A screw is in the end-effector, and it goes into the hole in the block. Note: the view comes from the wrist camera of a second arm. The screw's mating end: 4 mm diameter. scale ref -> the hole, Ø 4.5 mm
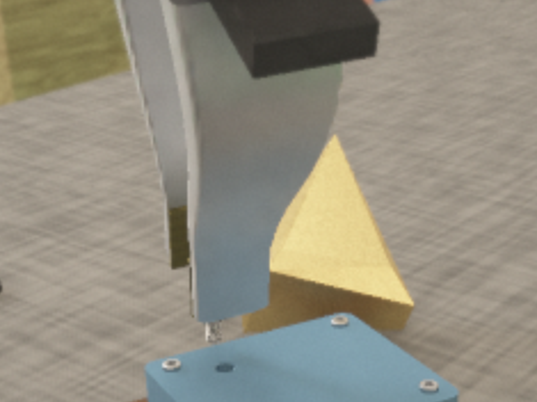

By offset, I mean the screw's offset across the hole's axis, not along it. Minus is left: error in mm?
-2 mm
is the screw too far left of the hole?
yes
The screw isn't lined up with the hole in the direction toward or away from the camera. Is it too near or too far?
Too far
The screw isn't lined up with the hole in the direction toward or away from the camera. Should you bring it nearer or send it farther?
Nearer
